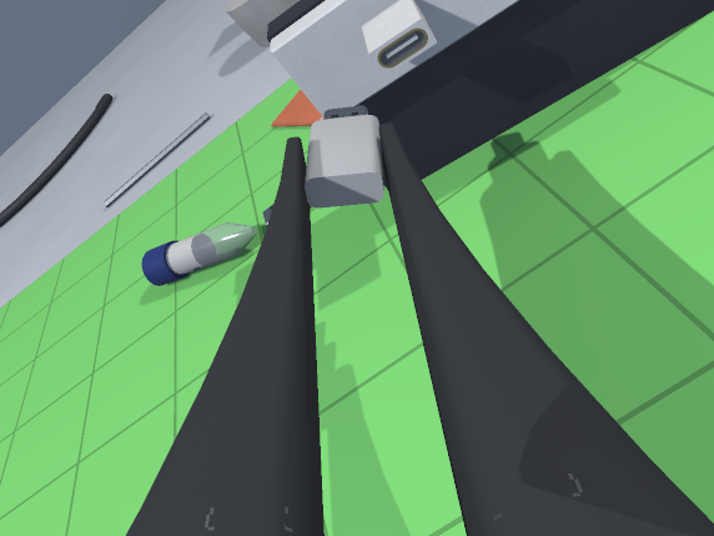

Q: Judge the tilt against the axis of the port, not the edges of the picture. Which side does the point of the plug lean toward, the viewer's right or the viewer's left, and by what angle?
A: The viewer's right, 4°
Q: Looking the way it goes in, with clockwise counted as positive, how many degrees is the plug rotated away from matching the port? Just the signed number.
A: +27
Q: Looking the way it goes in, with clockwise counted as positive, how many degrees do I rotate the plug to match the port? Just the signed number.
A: -27
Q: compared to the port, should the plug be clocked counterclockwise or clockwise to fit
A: counterclockwise
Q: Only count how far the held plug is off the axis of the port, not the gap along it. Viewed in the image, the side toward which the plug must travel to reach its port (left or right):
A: Right
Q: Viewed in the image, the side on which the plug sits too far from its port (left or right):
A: Left
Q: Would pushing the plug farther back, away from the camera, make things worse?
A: Yes
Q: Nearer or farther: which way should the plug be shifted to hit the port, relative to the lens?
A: Nearer
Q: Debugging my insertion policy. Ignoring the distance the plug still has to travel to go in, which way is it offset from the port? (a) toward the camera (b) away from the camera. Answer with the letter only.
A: b
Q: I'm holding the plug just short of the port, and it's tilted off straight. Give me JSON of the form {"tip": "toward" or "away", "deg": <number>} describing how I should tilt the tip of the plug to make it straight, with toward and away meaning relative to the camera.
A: {"tip": "toward", "deg": 2}
